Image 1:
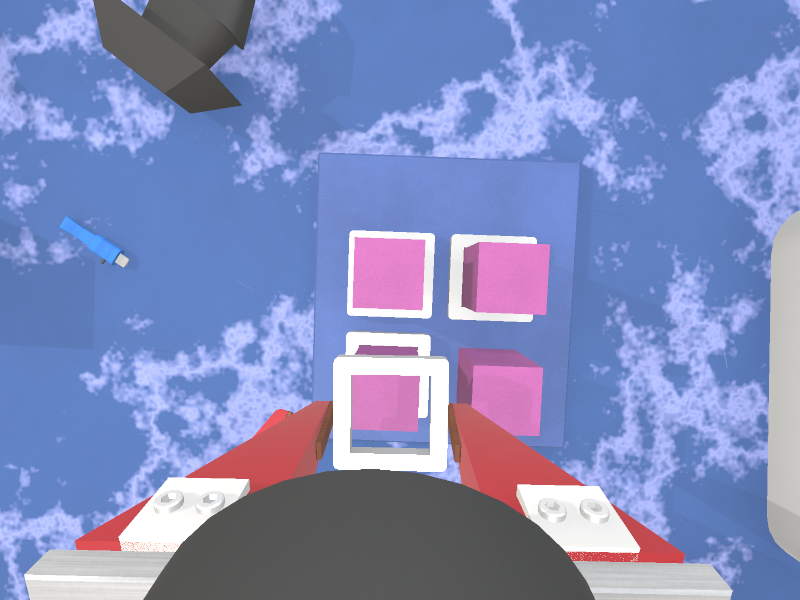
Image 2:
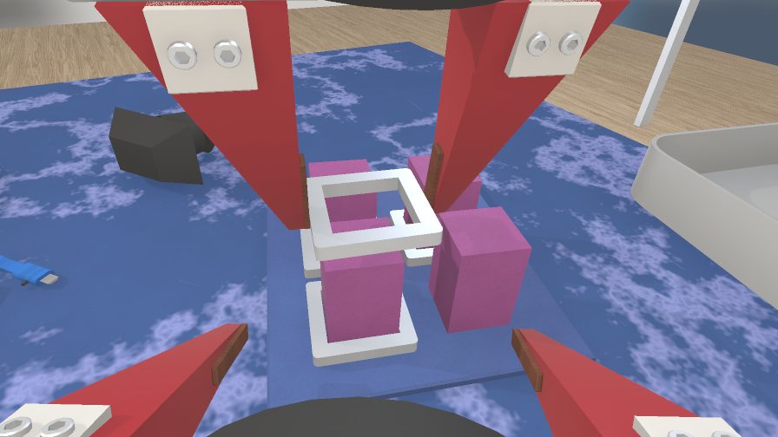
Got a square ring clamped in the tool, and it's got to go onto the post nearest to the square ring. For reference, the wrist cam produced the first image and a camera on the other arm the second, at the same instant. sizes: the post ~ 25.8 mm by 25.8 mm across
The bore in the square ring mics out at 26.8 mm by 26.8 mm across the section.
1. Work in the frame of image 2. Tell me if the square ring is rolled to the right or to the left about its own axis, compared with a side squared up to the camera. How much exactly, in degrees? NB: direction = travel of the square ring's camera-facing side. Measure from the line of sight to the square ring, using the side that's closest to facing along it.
12 degrees right

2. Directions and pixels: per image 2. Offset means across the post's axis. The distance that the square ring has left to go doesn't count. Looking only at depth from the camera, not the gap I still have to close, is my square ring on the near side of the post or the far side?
It's on the near side.

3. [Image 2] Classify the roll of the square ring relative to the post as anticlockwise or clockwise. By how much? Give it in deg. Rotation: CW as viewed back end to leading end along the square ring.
1 degree anticlockwise

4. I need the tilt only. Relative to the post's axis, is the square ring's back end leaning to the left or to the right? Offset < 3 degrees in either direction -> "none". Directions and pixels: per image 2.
none

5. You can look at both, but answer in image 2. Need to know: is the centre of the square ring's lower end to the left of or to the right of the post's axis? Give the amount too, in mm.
3.0 mm right

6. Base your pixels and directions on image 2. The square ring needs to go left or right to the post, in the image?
Left
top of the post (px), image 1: (384, 396)
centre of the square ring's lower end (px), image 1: (391, 409)
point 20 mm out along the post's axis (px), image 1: (382, 413)
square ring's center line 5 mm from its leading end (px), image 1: (390, 414)
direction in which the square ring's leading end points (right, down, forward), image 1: [0.02, -0.06, 1.00]
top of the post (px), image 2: (359, 242)
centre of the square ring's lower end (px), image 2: (368, 216)
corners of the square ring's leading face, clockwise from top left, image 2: (304, 191), (408, 180), (442, 245), (316, 262)
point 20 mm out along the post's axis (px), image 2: (359, 192)
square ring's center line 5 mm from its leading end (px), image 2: (368, 203)
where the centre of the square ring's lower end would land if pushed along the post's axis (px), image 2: (367, 243)
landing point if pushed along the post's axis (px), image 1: (391, 400)
